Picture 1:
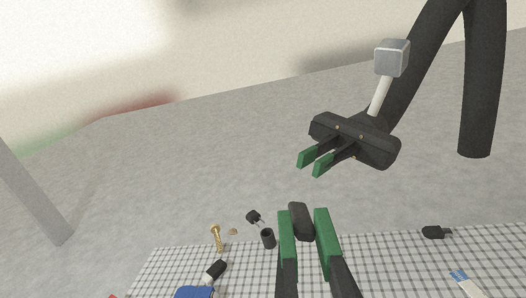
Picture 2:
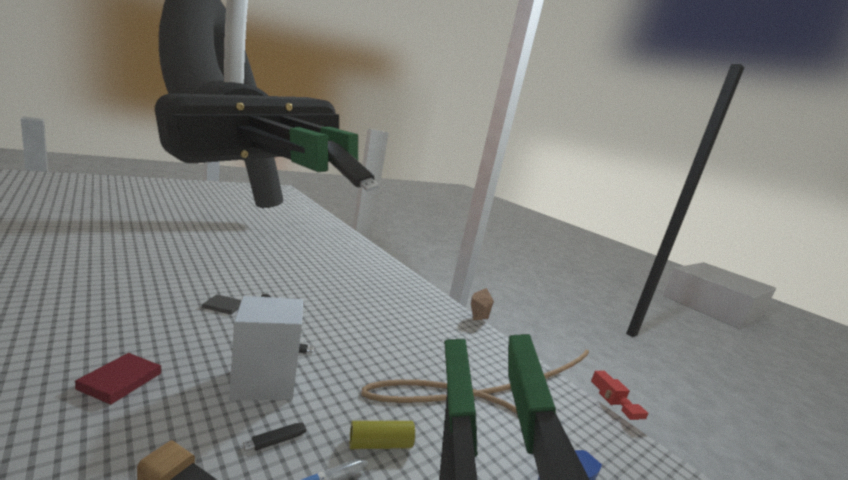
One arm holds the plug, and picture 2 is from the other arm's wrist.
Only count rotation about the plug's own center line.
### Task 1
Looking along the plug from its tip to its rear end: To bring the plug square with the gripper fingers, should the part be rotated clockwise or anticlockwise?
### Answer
clockwise
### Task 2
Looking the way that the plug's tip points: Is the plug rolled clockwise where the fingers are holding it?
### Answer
yes
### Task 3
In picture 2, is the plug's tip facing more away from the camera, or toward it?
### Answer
toward
